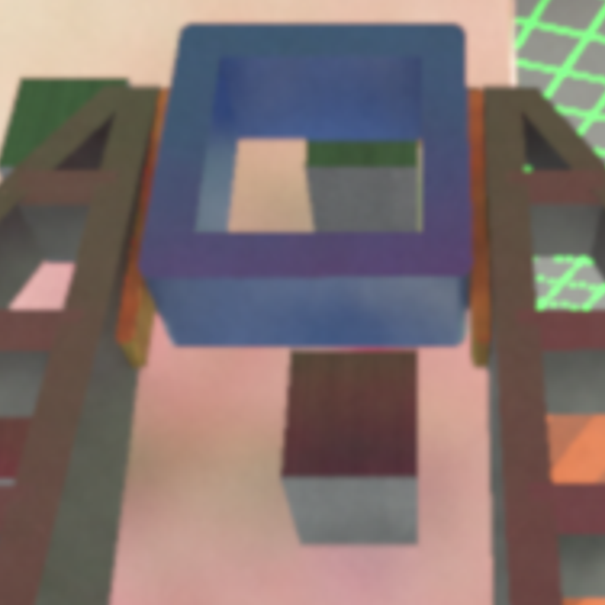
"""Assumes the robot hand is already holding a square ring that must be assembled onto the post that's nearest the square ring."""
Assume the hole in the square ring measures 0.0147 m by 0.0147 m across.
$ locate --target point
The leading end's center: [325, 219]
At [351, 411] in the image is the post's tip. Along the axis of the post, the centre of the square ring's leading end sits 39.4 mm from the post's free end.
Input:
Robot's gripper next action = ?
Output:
It's lined up and straight, so slide it straight on.

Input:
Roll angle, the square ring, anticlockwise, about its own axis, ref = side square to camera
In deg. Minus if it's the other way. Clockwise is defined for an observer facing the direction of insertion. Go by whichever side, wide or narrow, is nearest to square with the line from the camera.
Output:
-10

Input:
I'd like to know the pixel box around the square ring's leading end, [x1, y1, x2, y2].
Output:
[166, 107, 467, 349]

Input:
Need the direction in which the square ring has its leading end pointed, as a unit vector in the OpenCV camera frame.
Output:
[-0.01, 0.61, 0.79]

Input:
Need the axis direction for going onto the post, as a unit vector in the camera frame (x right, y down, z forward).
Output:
[-0.01, 0.61, 0.79]

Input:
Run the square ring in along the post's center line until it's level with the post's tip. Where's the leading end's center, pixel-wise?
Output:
[351, 414]

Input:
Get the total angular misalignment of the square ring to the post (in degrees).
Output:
0°
